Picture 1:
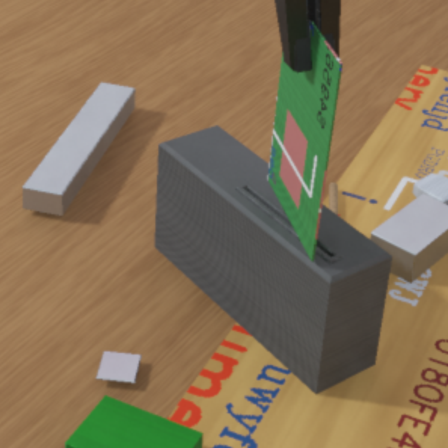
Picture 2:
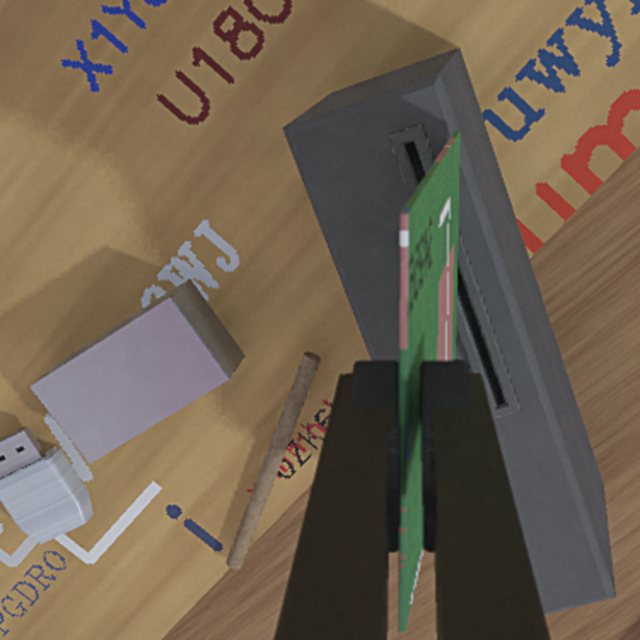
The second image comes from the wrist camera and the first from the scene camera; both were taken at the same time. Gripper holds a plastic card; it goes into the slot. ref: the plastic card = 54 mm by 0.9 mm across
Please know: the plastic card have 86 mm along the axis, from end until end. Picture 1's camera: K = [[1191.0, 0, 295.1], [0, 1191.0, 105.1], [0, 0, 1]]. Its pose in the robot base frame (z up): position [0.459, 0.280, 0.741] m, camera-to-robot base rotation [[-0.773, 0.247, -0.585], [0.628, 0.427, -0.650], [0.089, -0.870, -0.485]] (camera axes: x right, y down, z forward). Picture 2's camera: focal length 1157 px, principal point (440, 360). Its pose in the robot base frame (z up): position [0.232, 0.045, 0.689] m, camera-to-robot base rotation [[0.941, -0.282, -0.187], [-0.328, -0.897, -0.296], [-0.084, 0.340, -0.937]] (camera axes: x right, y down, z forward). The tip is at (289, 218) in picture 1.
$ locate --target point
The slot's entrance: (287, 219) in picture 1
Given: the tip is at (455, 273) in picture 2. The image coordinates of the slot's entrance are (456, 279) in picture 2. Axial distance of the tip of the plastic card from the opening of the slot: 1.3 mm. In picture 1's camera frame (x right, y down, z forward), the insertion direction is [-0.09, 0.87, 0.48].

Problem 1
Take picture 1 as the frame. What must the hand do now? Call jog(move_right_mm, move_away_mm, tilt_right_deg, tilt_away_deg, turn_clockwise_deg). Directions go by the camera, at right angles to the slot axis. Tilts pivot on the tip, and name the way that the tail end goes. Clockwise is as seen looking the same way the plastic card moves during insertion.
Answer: jog(-0.7, 1.2, -1, 2, -20)
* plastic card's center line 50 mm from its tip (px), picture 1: (303, 111)
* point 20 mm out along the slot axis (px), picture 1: (292, 177)
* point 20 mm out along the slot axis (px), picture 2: (448, 310)
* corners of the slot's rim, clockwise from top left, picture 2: (404, 146), (414, 143), (505, 402), (495, 405)
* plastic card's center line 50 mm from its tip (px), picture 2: (430, 349)
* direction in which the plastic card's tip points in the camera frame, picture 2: [0.09, -0.30, 0.95]
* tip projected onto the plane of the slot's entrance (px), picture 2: (455, 272)
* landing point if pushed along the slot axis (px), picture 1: (289, 221)
